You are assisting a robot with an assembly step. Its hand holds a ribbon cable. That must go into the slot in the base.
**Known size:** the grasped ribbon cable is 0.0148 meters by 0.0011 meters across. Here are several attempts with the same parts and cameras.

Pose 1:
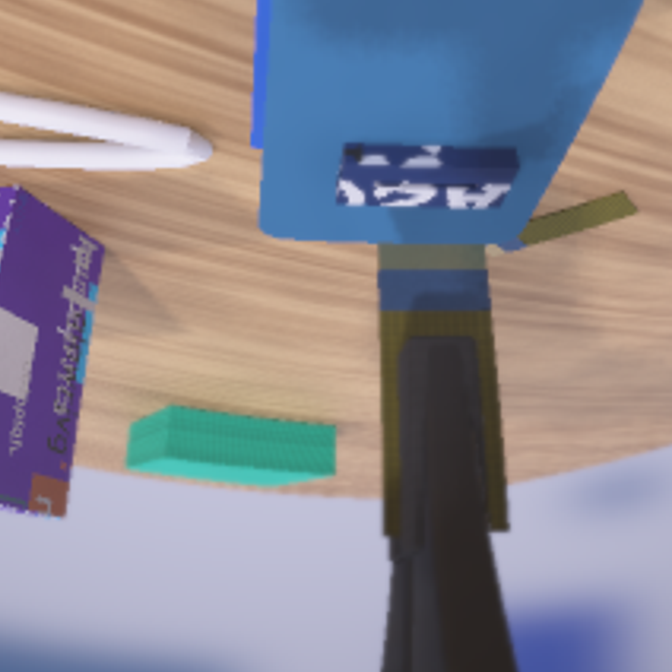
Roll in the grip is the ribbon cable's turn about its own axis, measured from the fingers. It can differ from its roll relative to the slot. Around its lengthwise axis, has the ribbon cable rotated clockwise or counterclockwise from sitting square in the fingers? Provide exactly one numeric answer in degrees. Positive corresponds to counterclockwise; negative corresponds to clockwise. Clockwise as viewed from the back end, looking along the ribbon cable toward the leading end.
0
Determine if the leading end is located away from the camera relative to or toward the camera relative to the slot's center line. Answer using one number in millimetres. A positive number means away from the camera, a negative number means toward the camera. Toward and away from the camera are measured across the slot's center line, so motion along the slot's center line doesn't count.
0
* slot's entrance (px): [426, 187]
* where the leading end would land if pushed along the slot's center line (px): [426, 187]
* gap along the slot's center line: 10 mm

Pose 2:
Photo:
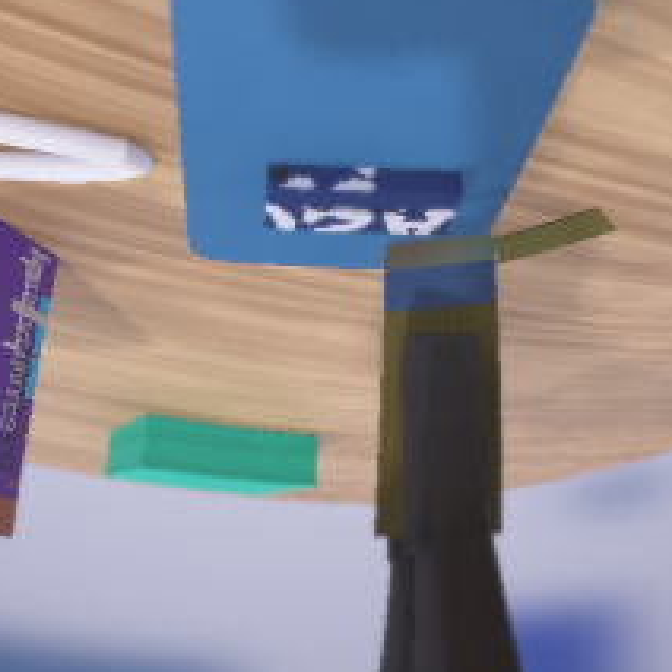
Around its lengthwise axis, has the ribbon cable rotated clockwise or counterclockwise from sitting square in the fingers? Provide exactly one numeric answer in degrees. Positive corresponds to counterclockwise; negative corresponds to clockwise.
22
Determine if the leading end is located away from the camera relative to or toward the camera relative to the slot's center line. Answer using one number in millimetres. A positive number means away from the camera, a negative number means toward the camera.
6
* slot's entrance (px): [361, 212]
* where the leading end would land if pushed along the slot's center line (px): [438, 228]
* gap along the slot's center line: 2 mm

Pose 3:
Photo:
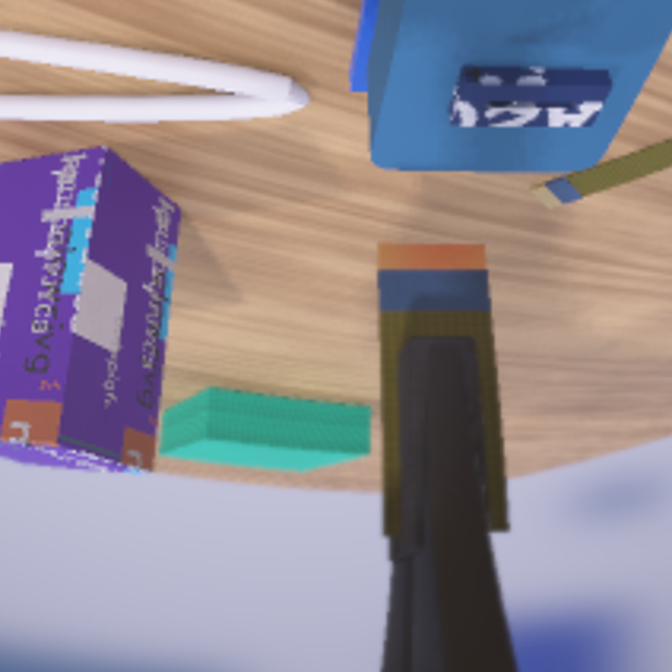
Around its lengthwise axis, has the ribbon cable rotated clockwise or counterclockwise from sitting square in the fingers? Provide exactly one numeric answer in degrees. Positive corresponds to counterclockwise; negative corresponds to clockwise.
0
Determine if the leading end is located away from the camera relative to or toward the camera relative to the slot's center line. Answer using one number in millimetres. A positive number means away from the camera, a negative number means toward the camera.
-7
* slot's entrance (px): [531, 106]
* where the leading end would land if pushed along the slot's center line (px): [417, 100]
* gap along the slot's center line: 26 mm

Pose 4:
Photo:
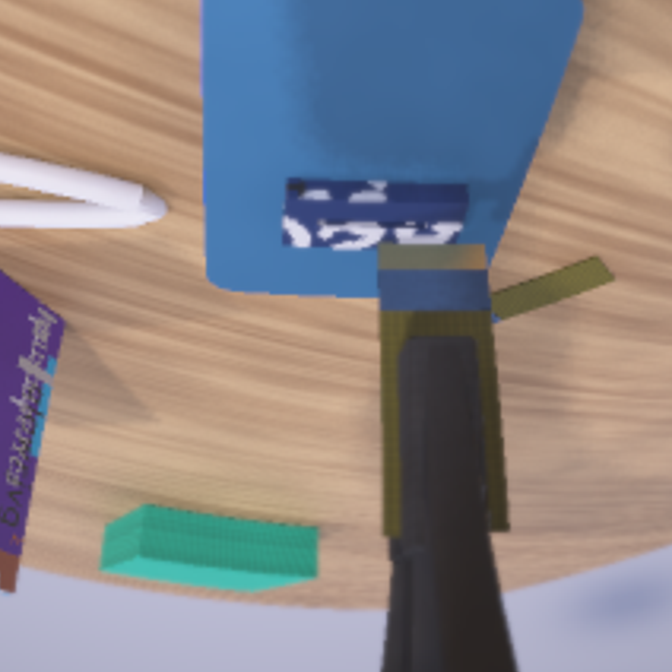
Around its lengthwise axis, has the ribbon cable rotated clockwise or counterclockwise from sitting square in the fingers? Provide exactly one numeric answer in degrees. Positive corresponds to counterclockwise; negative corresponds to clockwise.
0
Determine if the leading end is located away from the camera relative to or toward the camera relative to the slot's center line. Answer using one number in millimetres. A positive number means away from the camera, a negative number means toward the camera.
2
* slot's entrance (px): [373, 226]
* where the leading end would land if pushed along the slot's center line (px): [428, 227]
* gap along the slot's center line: 3 mm

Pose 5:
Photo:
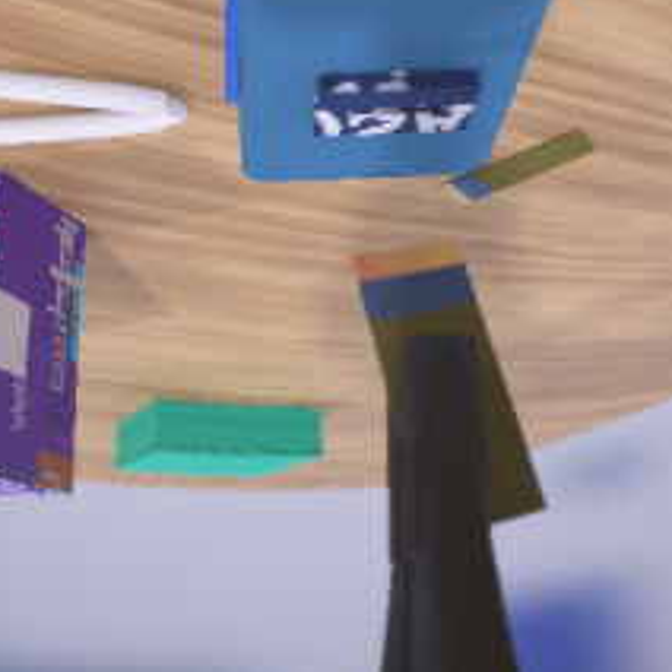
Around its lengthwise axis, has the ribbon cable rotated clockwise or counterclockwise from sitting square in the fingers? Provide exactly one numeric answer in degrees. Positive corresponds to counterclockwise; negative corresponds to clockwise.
0
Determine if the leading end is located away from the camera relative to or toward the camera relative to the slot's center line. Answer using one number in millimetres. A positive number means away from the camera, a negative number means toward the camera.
-1
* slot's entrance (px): [397, 112]
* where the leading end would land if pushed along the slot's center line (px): [380, 113]
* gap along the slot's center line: 24 mm
